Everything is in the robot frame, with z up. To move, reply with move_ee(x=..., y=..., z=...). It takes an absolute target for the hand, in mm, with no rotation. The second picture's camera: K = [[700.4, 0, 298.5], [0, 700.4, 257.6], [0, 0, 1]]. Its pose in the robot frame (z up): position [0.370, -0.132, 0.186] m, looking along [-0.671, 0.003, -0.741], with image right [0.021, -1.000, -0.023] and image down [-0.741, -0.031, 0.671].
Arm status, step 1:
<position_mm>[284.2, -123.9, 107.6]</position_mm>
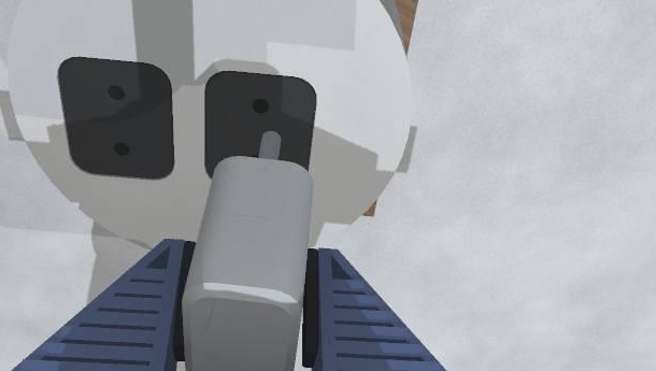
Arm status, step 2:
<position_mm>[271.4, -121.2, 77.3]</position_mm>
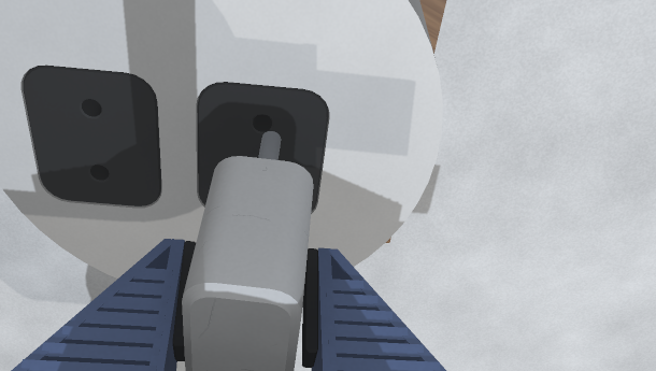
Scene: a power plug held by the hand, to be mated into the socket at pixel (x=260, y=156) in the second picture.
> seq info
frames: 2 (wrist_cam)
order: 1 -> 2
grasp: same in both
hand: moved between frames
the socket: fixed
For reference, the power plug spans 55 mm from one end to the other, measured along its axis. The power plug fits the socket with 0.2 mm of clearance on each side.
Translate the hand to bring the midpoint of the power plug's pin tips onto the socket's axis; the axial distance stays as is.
move_ee(x=269.0, y=-118.4, z=77.3)
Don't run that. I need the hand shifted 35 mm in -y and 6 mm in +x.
move_ee(x=277.4, y=-156.2, z=77.3)
